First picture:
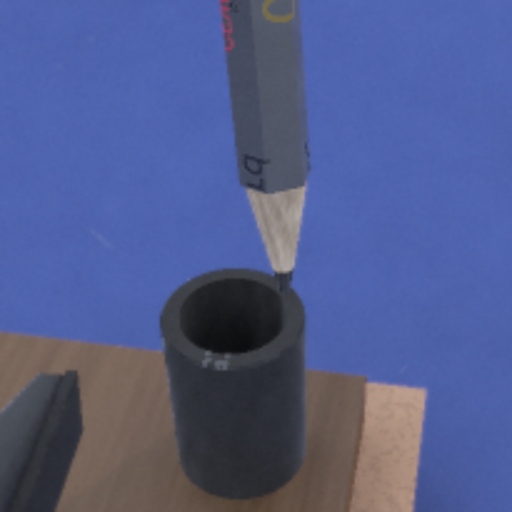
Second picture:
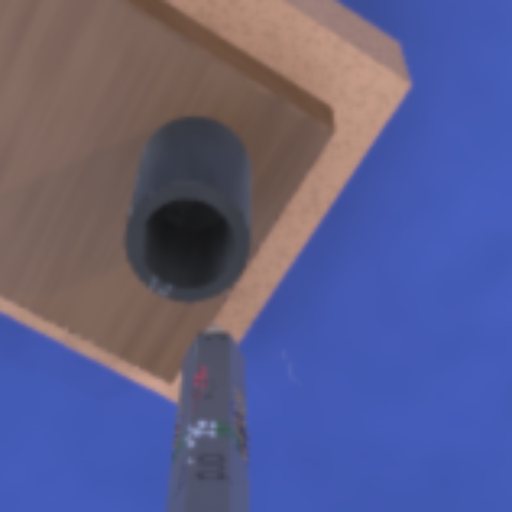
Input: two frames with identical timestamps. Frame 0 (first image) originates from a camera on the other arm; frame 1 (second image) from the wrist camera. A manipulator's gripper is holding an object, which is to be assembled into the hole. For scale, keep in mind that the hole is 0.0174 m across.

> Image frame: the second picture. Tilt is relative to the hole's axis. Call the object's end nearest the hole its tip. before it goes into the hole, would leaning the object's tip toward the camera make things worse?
no
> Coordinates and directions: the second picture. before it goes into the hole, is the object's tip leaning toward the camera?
no
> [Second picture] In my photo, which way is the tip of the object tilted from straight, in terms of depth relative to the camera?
Away from the camera
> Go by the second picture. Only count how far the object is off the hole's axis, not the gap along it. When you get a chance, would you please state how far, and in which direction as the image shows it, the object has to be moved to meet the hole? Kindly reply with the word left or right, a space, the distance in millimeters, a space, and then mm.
left 6.3 mm
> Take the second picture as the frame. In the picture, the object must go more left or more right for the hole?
More left
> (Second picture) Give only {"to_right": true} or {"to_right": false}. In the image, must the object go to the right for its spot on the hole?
{"to_right": false}
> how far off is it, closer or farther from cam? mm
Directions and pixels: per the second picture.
farther, 9.7 mm
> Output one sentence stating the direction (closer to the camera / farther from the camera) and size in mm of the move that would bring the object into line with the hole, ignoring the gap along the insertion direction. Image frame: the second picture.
Move it 9.7 mm closer to the camera.
